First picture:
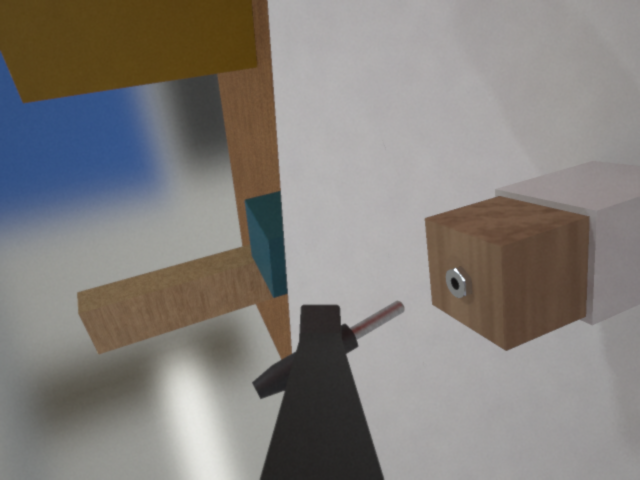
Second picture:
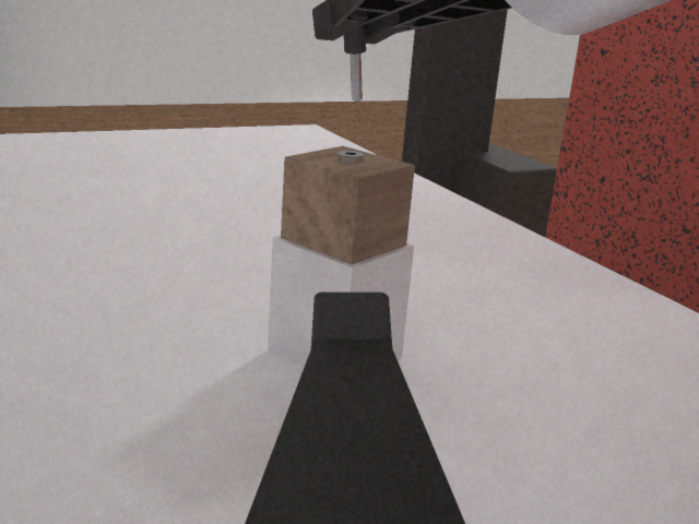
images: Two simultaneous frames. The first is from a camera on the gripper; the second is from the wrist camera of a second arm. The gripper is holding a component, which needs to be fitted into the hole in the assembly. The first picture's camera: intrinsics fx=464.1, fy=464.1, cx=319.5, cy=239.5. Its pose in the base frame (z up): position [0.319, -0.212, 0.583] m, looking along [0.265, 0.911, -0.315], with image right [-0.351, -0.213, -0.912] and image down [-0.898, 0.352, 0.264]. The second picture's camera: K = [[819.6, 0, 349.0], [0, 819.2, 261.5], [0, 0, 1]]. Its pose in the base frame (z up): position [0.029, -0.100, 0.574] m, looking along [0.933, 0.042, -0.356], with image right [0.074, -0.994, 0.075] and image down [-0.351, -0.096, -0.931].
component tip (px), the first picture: x=401, y=305
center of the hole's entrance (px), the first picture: x=455, y=283
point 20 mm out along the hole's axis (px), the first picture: x=400, y=303
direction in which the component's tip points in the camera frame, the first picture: [0.86, -0.44, 0.26]
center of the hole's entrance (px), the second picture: x=350, y=153
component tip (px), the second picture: x=357, y=100
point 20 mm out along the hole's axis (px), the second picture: x=355, y=100
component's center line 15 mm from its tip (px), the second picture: x=355, y=59
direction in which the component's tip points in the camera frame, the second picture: [0.04, 0.87, 0.50]
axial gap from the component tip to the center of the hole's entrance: 20.2 mm
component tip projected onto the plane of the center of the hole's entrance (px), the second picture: x=352, y=154
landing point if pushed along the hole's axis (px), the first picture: x=457, y=285
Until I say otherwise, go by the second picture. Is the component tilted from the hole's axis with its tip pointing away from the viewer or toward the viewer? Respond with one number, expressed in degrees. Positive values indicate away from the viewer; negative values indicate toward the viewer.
+9.1
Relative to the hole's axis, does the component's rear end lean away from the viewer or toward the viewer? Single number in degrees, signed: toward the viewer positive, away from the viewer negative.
+9.1
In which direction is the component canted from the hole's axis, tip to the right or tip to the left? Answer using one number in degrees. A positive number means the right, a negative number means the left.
+6.4
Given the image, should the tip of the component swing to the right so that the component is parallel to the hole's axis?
no
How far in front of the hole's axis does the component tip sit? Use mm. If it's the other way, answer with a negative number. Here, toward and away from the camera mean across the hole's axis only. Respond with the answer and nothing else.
+0.9
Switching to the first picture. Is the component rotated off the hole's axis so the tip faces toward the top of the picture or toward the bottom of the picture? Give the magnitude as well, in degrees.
9.8 degrees up
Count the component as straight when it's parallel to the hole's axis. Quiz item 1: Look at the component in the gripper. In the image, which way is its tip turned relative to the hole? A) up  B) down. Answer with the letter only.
A
